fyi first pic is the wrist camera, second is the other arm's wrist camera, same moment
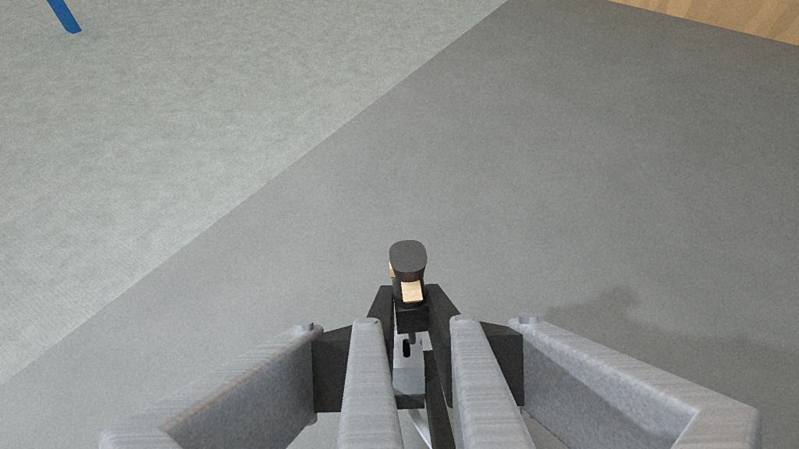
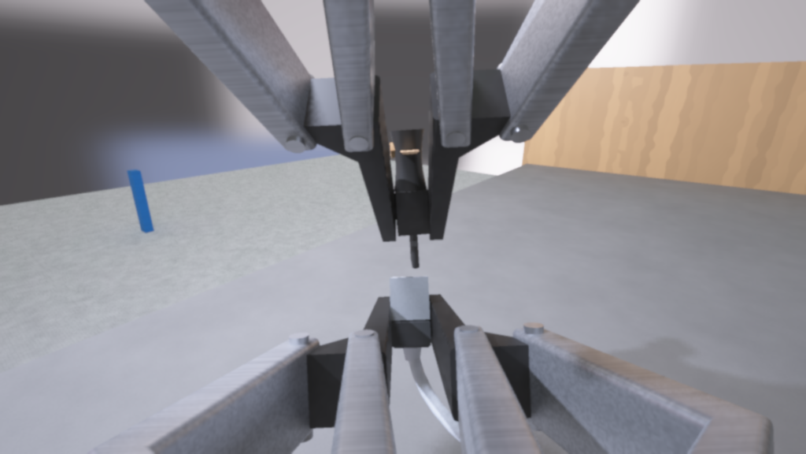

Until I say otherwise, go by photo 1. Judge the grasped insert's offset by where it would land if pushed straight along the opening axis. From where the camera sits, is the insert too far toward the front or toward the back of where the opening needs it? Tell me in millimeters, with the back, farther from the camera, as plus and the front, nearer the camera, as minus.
+3 mm
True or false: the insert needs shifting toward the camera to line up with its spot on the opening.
True
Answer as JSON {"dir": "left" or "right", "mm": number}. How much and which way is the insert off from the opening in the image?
{"dir": "right", "mm": 2}
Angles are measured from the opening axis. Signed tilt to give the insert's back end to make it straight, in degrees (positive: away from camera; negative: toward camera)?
+21°
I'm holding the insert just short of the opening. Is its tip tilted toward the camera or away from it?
Away from the camera.
